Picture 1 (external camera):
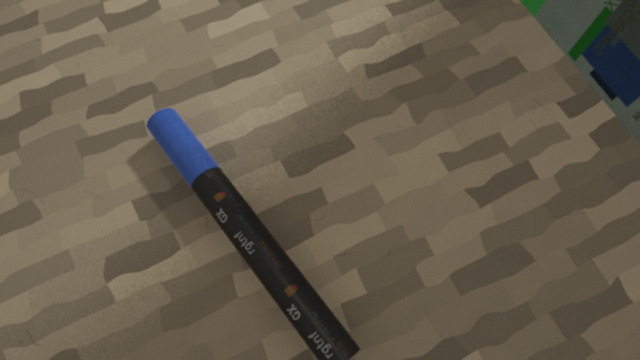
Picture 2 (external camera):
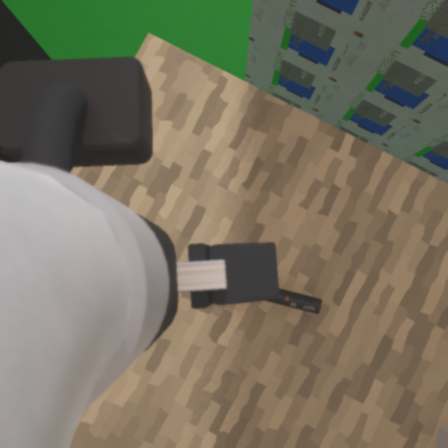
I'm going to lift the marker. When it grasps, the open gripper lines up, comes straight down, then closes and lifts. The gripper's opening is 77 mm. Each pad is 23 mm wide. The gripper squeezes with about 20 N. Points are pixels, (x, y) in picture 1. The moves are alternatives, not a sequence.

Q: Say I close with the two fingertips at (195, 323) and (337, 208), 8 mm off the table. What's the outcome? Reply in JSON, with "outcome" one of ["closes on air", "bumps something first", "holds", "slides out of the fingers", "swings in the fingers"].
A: {"outcome": "holds"}

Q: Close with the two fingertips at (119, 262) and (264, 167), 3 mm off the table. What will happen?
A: It's held firmly, and lifts cleanly.

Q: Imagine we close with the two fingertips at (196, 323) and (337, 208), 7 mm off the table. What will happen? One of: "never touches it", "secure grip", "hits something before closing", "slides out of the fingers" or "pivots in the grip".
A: secure grip

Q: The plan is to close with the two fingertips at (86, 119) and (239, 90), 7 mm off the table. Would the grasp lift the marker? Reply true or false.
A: false

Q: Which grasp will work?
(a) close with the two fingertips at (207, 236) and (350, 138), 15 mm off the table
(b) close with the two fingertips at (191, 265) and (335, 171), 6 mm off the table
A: (b)

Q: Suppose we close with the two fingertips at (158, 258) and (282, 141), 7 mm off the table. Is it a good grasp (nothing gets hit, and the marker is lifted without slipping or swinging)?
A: Yes.
